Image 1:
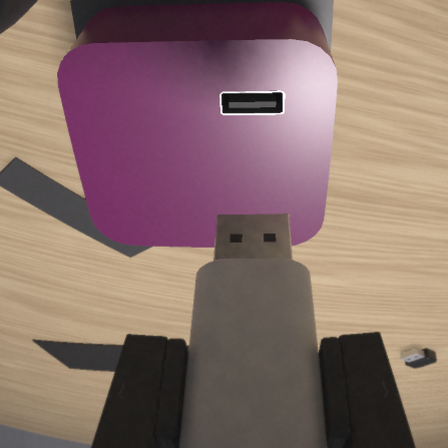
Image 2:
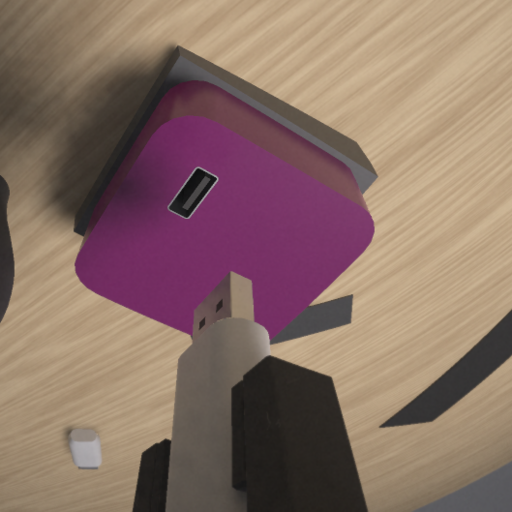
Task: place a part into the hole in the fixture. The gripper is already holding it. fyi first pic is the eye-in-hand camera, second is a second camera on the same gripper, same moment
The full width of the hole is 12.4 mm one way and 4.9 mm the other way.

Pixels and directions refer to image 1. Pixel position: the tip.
[252, 222]
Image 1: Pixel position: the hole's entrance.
[252, 103]
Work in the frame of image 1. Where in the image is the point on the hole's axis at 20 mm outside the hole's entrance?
[253, 165]
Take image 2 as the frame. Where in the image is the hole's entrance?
[192, 193]
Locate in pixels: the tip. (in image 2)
[222, 295]
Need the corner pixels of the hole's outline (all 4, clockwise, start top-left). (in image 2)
[197, 167], [217, 178], [187, 218], [168, 208]
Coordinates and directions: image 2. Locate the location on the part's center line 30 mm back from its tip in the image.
[221, 449]
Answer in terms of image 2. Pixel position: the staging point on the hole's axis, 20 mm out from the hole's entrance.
[186, 254]
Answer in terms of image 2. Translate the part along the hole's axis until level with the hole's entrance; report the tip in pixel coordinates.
[222, 210]
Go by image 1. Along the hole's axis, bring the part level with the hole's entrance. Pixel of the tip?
[251, 134]
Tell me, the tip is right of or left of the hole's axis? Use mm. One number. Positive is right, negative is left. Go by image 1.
0
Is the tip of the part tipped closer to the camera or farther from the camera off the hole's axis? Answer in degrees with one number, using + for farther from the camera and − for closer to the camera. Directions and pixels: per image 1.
0
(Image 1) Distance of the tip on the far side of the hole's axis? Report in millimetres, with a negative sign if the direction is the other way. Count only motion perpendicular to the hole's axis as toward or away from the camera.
8
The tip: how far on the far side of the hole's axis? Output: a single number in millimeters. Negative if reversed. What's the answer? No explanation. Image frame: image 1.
8
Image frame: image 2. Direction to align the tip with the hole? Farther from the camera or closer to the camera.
closer
